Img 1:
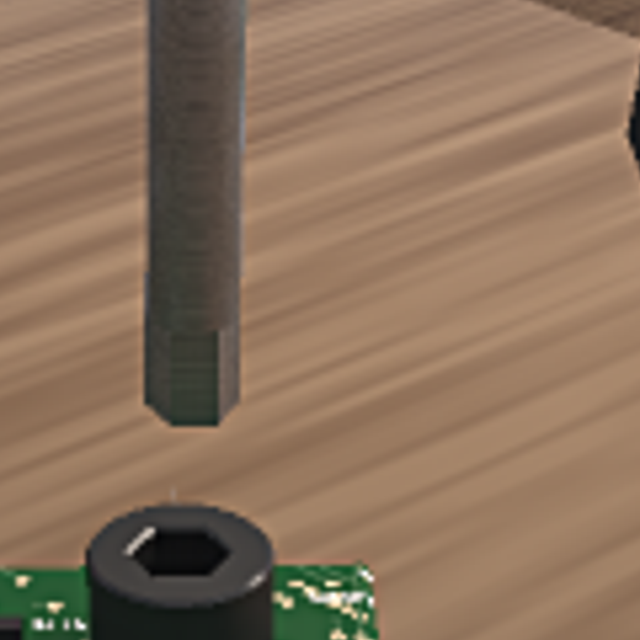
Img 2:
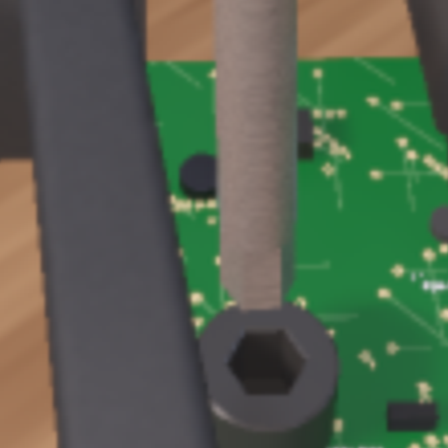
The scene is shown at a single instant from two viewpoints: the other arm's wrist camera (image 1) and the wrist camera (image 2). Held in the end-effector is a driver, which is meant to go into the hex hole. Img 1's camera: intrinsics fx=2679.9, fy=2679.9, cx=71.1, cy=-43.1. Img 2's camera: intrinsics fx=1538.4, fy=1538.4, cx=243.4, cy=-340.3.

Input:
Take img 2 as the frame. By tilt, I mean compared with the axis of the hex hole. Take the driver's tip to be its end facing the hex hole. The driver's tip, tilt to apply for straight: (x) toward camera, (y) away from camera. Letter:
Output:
y
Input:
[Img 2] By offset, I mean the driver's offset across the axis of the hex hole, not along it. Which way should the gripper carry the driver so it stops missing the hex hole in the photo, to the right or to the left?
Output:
It should carry it to the right.
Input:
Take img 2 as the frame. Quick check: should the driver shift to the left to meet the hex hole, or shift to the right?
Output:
It should shift to the right.
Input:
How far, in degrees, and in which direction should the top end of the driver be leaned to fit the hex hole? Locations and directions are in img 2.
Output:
1.8° to the right
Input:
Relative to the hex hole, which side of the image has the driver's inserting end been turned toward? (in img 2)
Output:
Right
